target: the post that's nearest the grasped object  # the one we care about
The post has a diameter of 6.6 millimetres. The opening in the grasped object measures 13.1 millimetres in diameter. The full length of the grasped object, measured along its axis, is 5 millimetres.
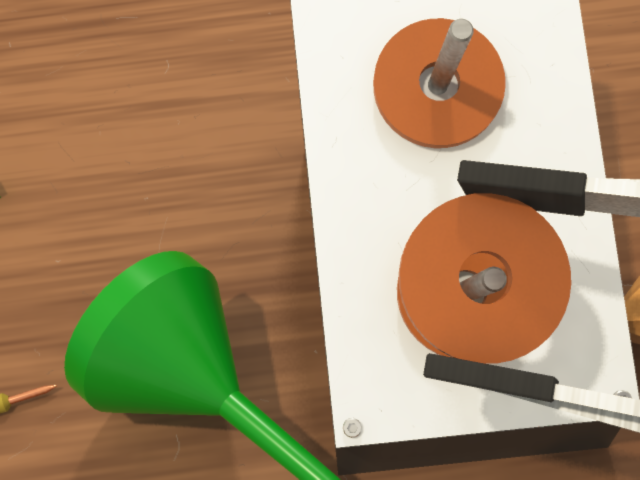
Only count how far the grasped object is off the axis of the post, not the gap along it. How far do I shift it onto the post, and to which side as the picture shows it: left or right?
4.1 mm to the right
